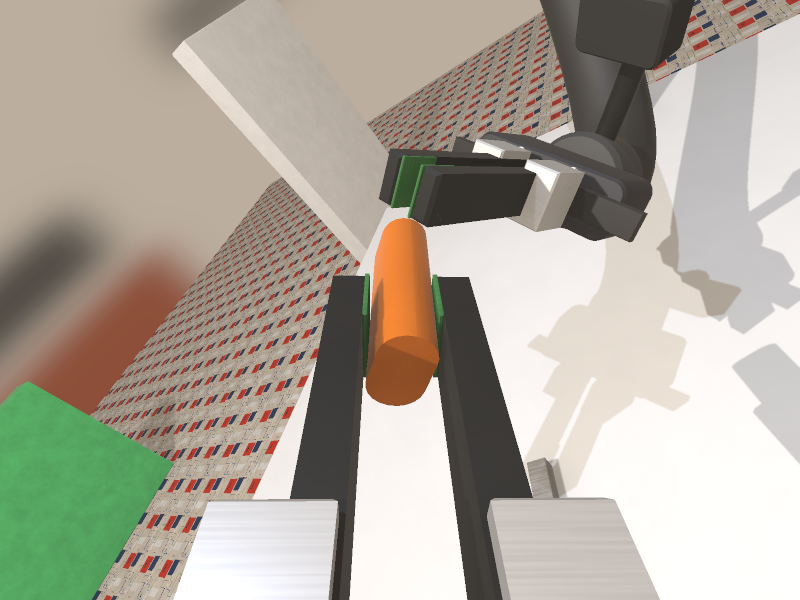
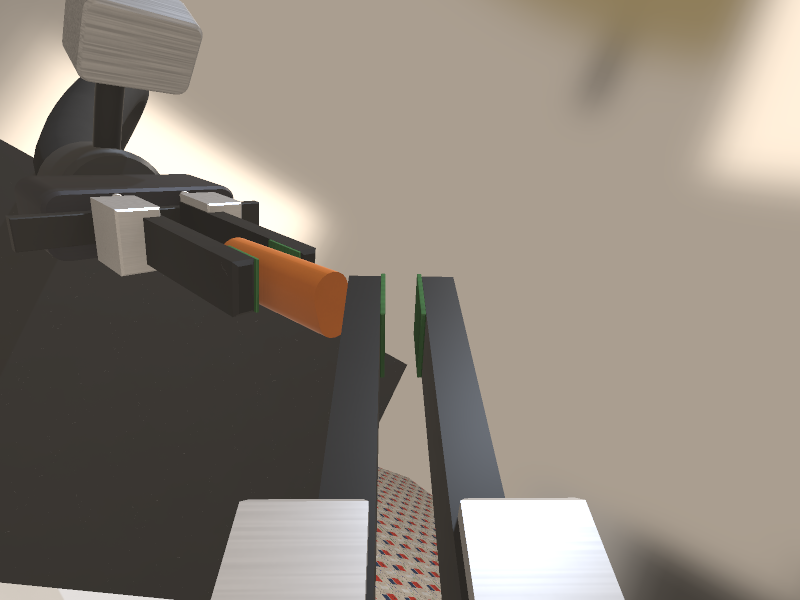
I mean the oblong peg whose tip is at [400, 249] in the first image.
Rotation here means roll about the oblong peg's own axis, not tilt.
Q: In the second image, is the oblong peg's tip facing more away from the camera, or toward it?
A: Toward
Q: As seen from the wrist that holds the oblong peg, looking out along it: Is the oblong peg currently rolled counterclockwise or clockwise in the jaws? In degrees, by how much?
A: 15 deg clockwise
